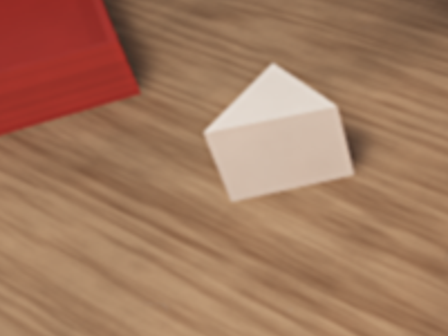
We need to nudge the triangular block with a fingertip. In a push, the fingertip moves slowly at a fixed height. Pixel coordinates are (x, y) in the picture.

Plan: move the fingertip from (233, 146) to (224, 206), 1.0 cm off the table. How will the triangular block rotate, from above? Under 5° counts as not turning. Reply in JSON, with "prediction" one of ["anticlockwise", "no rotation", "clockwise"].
{"prediction": "anticlockwise"}
